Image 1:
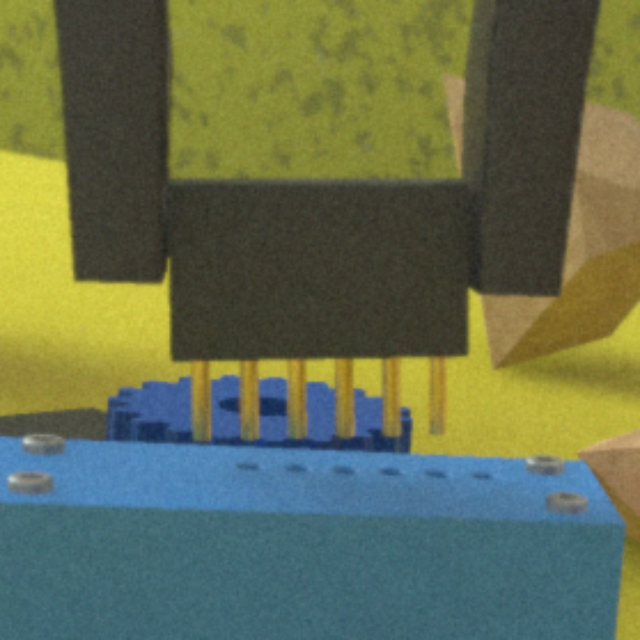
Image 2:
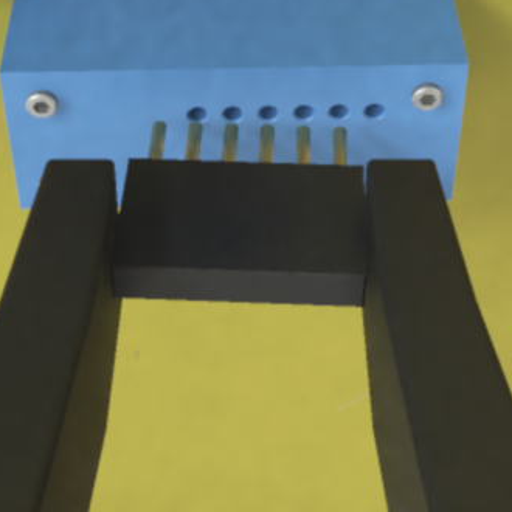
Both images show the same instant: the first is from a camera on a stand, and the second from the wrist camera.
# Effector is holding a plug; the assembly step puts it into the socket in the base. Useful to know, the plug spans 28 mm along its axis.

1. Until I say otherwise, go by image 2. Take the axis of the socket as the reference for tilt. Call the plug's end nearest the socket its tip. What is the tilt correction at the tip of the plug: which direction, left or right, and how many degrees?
Left, 4°
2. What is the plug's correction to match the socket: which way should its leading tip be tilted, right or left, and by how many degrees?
Left, 4 degrees
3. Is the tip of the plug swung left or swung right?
It's swung right.
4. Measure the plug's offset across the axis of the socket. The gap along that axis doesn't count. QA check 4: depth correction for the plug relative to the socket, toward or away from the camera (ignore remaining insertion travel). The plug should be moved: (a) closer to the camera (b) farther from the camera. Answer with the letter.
b
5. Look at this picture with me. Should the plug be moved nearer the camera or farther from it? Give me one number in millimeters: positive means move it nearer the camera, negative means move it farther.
-1 mm
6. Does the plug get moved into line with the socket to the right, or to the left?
right
